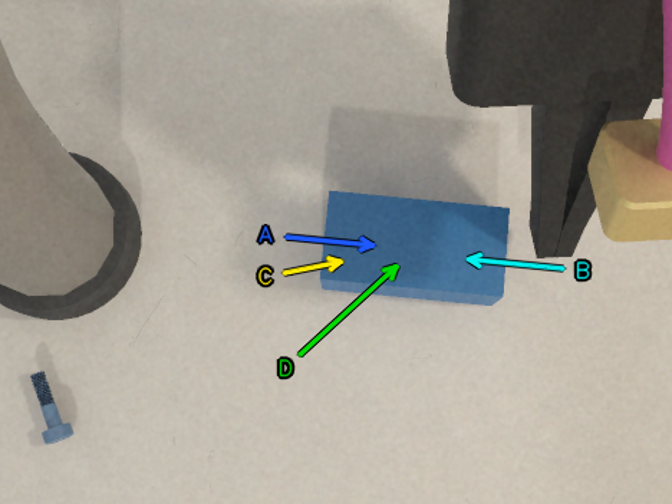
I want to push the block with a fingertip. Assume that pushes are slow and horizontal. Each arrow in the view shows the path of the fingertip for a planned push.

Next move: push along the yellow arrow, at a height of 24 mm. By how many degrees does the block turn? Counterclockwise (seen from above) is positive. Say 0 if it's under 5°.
0
